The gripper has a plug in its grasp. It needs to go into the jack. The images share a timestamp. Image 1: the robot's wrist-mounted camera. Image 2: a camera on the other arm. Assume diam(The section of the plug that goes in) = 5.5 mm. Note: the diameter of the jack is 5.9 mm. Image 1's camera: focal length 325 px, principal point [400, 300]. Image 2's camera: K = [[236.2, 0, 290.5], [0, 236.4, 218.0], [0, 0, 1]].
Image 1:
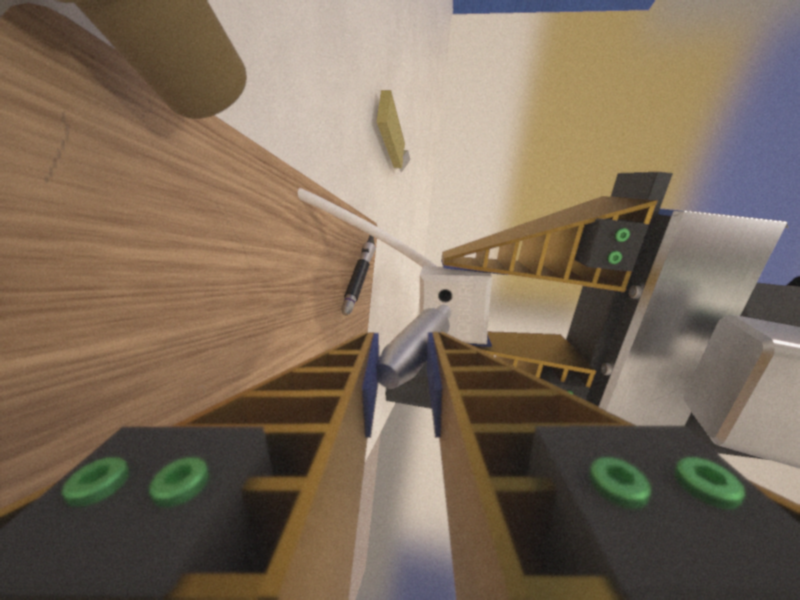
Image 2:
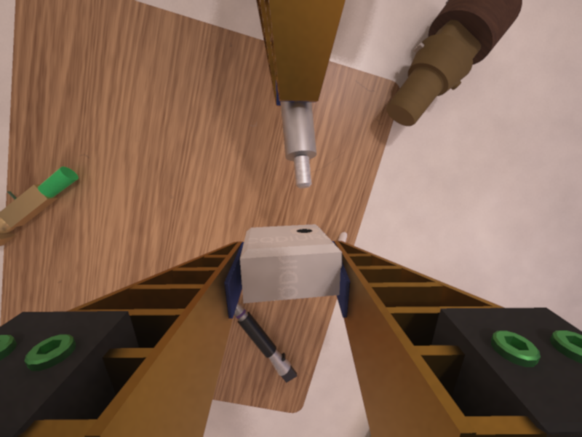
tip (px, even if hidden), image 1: [445, 310]
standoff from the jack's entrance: 15.9 mm
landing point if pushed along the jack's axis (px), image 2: [304, 231]
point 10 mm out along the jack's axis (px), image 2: [304, 203]
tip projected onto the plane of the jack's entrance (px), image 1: [446, 296]

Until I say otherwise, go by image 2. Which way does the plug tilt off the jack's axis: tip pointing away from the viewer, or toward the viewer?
toward

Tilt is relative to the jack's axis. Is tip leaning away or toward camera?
toward
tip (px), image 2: [303, 187]
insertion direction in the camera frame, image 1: [0.16, -0.34, 0.93]
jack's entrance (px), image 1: [445, 295]
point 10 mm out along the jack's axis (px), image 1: [444, 304]
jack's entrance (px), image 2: [304, 230]
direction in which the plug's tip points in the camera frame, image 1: [0.45, -0.35, 0.82]
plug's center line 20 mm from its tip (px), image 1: [423, 335]
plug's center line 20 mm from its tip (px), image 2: [298, 131]
